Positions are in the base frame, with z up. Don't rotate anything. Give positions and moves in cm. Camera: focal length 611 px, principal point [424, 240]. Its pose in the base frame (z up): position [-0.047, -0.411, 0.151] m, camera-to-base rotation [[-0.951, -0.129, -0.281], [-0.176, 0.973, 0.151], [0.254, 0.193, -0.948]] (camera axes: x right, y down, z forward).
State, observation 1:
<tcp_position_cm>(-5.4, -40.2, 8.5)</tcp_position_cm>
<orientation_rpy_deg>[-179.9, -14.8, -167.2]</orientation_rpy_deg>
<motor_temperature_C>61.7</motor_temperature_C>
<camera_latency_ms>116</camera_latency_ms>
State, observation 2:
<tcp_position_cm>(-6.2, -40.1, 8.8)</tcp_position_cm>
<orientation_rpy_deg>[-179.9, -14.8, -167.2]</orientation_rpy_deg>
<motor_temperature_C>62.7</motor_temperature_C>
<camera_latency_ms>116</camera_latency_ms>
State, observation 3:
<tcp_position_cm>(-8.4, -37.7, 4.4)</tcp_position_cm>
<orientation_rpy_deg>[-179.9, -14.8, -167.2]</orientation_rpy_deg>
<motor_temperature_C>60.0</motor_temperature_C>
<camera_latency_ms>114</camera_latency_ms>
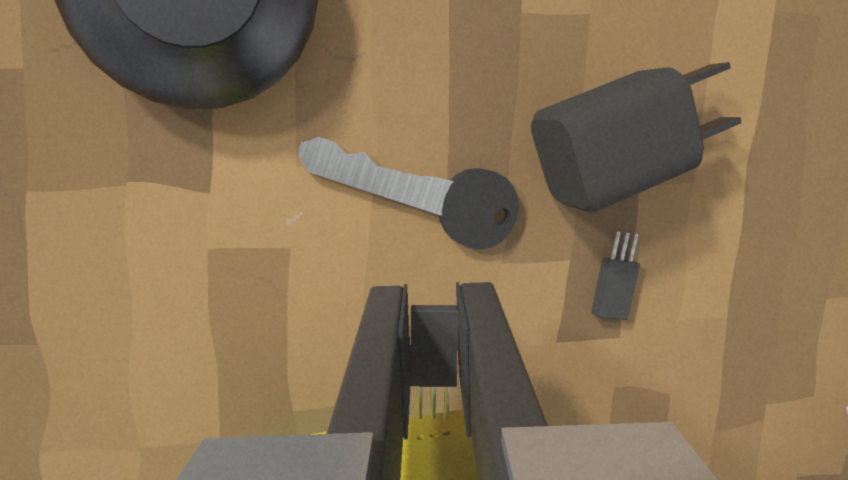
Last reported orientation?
[-179.9, -14.8, -167.2]

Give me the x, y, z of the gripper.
(-8.4, -37.7, 4.4)

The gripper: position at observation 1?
(-5.4, -40.2, 8.5)
